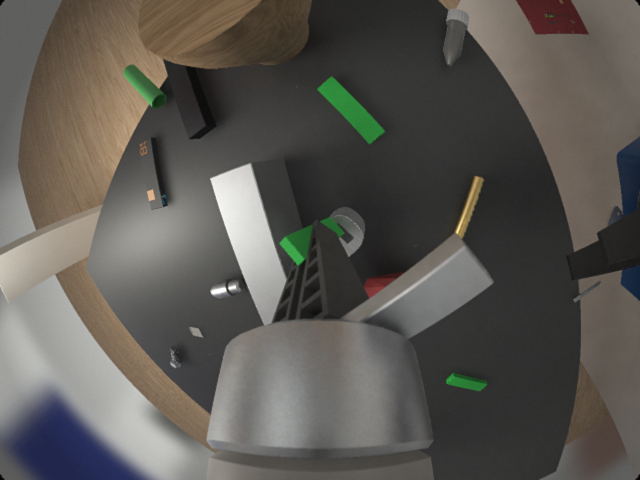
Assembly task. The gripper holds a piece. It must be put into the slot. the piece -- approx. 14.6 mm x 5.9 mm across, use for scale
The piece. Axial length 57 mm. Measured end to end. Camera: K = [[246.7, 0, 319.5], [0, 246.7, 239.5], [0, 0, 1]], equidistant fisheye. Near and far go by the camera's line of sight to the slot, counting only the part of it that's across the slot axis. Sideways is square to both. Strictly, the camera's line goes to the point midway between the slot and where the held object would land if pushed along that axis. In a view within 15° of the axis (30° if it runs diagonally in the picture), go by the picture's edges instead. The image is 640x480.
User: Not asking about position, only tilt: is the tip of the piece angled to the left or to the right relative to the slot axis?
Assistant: Right

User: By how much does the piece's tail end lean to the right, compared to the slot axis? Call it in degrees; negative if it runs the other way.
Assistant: -13

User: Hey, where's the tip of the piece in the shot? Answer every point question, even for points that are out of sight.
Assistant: [334, 227]

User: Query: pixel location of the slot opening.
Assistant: [342, 233]

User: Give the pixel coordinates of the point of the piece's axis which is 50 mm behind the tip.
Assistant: [298, 247]

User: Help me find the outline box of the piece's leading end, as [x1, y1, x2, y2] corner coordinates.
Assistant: [325, 217, 344, 237]

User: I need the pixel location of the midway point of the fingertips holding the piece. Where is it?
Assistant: [320, 233]

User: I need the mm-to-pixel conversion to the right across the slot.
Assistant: 1.4

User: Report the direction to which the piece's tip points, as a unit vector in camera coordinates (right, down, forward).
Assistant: [0.42, -0.25, 0.87]

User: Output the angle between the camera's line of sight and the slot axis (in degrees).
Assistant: 21°

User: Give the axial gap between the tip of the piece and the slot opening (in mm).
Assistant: 2 mm

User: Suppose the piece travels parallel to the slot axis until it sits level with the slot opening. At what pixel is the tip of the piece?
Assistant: [335, 226]
